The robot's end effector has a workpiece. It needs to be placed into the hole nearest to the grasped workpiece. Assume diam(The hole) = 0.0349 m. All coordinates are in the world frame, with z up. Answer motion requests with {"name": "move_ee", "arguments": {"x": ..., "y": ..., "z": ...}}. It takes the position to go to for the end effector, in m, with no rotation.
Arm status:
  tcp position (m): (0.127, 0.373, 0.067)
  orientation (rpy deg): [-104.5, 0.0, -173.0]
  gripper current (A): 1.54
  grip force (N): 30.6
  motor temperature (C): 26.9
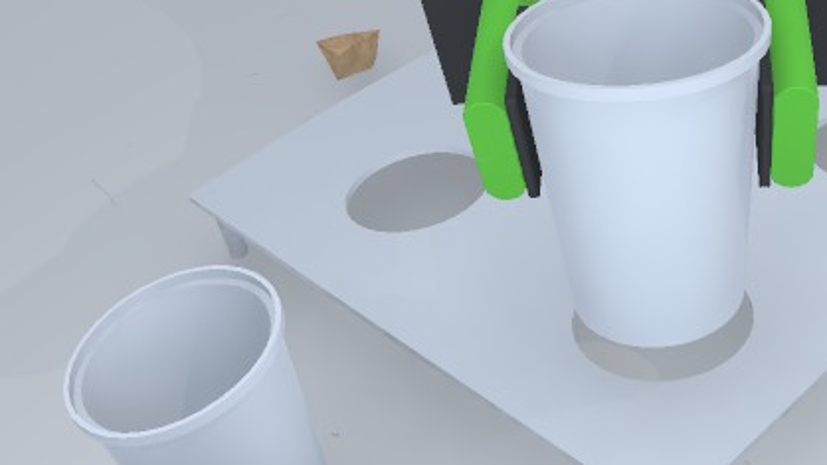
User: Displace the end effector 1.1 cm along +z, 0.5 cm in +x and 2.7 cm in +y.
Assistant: {"name": "move_ee", "arguments": {"x": 0.132, "y": 0.400, "z": 0.078}}

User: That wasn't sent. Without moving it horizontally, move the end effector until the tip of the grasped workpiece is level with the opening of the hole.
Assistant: {"name": "move_ee", "arguments": {"x": 0.127, "y": 0.373, "z": 0.055}}
